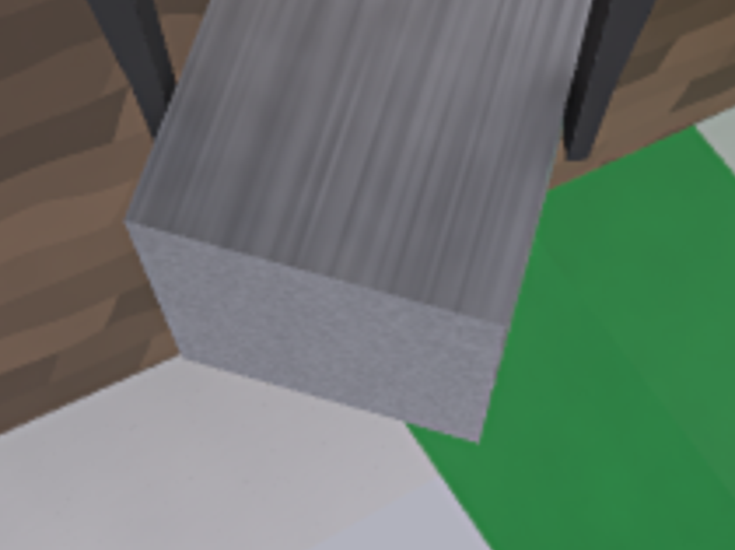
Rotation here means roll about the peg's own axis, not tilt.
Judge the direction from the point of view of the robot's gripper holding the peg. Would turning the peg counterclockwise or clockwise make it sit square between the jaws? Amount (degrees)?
17° counterclockwise
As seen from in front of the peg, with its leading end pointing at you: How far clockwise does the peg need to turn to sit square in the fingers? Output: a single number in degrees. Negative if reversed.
17
